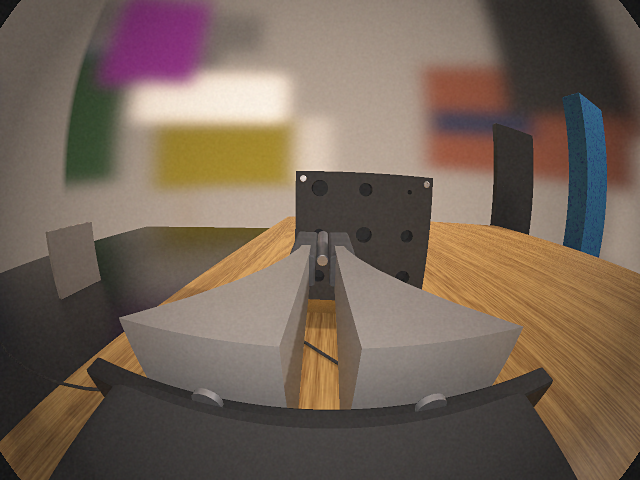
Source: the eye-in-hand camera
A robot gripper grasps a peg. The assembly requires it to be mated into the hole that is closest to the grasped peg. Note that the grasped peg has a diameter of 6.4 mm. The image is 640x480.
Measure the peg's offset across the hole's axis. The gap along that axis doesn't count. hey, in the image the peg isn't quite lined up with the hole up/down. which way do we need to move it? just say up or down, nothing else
down
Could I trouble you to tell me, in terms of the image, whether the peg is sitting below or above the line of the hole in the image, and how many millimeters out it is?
Above, 1.9 mm
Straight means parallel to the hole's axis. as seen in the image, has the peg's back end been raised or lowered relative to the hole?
it's been lowered.
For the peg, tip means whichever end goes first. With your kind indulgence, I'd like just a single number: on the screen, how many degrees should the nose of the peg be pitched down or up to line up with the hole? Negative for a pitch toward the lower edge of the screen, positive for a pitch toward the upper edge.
-11°
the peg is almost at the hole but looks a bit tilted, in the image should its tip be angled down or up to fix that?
its tip should be angled down.
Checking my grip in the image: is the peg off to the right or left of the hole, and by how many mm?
Right, 3.9 mm
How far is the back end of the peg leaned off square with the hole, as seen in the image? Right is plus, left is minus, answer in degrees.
2°
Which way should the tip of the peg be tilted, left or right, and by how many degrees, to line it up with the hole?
Right, 2 degrees
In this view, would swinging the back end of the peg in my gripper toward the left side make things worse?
No
